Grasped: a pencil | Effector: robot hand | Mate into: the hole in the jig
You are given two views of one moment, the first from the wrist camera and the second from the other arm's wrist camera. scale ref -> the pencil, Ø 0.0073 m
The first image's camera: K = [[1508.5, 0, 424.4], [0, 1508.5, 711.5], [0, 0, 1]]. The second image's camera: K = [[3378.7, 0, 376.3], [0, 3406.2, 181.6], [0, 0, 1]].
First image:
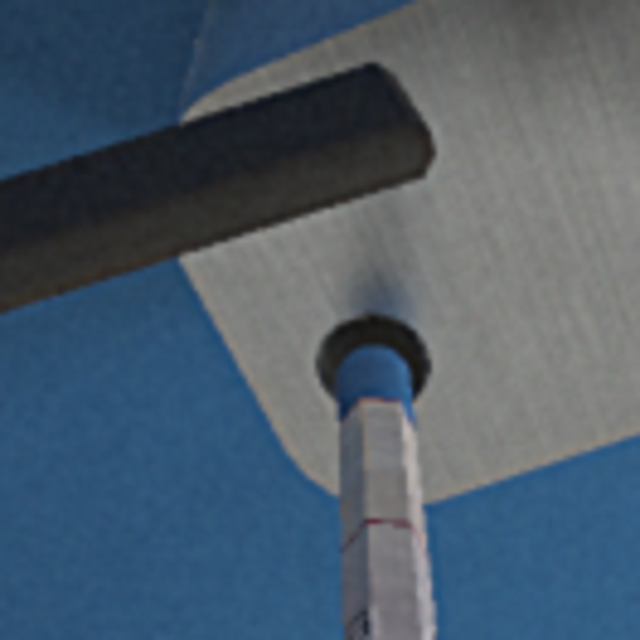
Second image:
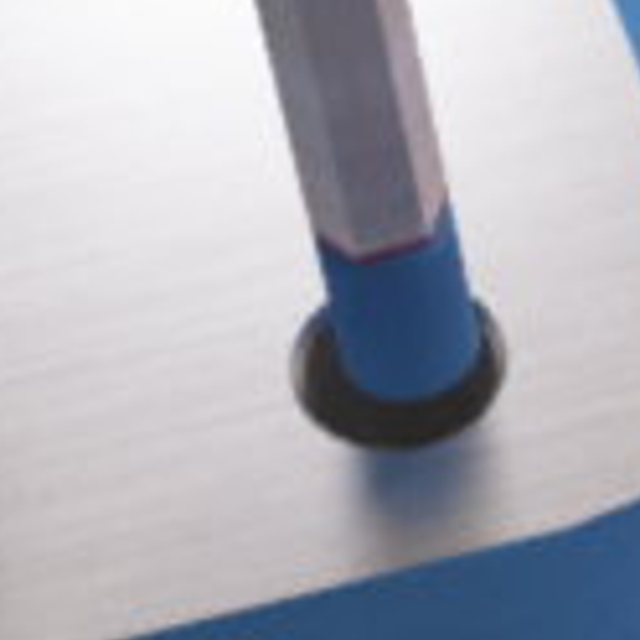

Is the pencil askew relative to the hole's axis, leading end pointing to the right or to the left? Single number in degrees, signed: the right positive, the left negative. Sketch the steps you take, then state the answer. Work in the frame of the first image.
Leading end at (373, 375)
30 mm back along its center line: (383, 532)
If it were straight, that would be at (364, 558)
The difference has a component of 17.4 px to the right
At about 11.65 px/mm, that's 17.4 / 11.65 = 1.5 mm
Its tail end leans asin(1.5 / 30) = 3° that way, so its leading end points to the left
=> -3
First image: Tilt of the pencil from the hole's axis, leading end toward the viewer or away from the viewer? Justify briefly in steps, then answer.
If it were straight, the pencil would be seen about 31° from end-on
It's seen about 26° from end-on
Its tail end leans 31 - 26 = 5° toward the viewer, so its leading end points away from the viewer
=> Away
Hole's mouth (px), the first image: (373, 365)
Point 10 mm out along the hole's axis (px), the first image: (370, 420)
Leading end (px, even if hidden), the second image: (413, 358)
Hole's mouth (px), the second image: (397, 362)
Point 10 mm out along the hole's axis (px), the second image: (383, 242)
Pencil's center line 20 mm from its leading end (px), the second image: (351, 88)
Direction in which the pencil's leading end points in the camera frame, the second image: [0.16, 0.68, 0.71]
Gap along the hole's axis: 0.4 mm
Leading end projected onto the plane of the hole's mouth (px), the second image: (414, 363)
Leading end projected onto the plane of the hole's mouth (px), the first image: (373, 373)
